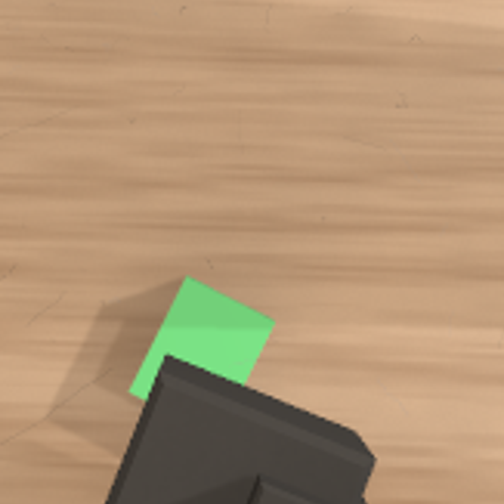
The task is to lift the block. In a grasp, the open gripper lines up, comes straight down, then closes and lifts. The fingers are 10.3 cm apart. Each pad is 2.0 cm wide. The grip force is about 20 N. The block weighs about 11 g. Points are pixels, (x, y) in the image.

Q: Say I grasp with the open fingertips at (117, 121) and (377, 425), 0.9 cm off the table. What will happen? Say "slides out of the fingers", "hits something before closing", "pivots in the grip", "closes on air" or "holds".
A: slides out of the fingers
